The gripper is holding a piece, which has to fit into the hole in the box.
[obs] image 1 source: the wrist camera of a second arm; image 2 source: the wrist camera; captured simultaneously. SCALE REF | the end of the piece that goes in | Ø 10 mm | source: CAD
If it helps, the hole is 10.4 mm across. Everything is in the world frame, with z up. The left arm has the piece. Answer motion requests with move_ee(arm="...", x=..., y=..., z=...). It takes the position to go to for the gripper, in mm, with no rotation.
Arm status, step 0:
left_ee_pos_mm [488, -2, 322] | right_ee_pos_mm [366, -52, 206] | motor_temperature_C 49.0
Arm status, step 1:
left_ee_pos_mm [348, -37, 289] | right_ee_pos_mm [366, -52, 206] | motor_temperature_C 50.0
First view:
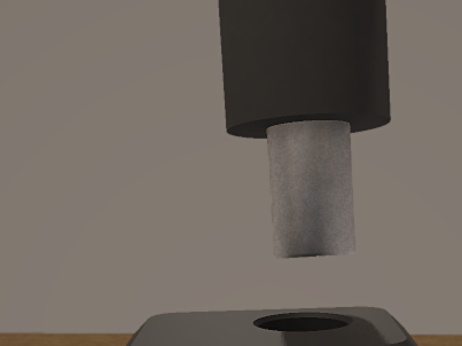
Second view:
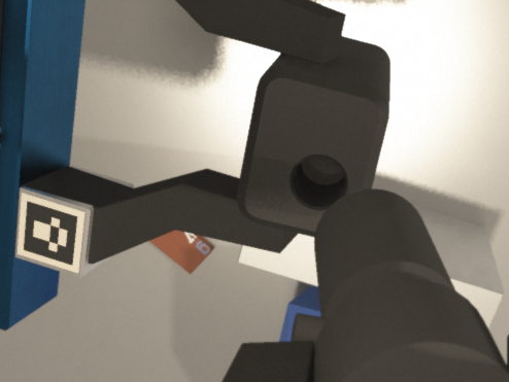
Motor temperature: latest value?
50.0 C

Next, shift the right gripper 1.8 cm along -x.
move_ee(arm="right", x=348, y=-52, z=206)
